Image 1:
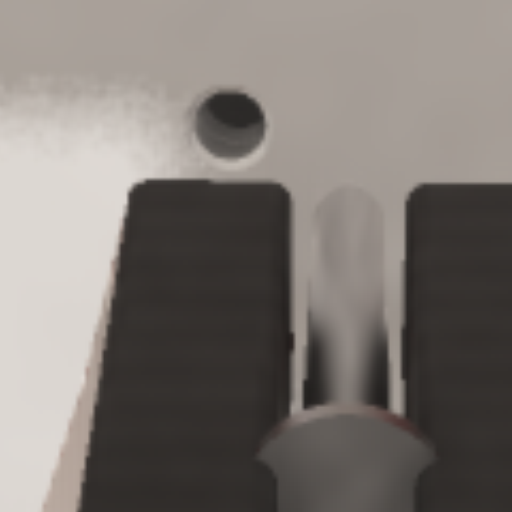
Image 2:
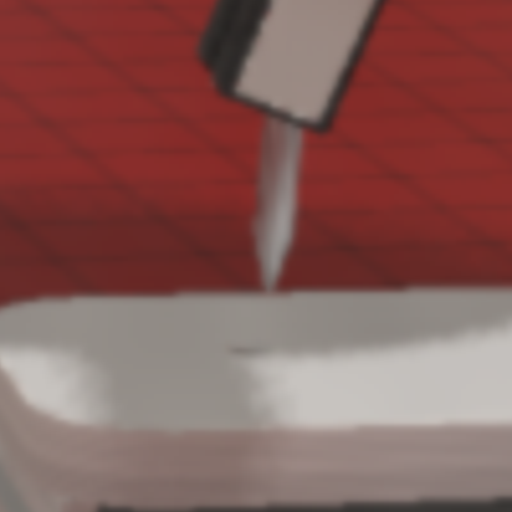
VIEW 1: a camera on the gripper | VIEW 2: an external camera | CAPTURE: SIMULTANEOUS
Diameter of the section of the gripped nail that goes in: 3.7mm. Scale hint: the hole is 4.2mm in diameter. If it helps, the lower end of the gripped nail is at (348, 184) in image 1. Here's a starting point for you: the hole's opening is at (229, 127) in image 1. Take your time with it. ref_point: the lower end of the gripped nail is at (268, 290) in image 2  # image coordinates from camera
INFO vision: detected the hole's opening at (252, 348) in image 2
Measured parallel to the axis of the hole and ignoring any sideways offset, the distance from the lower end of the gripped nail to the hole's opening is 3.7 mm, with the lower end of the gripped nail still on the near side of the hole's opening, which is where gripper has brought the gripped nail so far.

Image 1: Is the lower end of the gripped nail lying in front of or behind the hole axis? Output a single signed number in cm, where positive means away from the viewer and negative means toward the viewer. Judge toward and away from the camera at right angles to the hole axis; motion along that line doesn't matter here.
0.11

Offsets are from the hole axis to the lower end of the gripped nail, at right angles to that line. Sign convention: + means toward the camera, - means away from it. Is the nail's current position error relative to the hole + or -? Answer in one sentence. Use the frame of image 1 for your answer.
The error is -.

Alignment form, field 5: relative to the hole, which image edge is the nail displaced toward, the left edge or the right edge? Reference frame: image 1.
Right edge

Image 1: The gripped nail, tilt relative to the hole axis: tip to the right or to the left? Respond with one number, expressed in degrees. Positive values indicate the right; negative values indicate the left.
-1

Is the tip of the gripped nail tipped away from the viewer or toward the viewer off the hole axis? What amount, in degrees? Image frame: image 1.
2° toward

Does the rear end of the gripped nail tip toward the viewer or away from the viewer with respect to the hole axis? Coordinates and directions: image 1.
away
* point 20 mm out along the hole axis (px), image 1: (196, 243)
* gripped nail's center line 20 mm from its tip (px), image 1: (347, 333)
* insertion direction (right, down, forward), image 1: [0.03, -0.25, 0.97]
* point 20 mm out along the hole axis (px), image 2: (262, 134)
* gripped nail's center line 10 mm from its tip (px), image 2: (277, 184)
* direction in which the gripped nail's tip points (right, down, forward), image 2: [-0.09, 0.99, 0.11]
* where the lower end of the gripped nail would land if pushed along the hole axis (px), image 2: (267, 329)
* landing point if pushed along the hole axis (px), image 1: (350, 165)
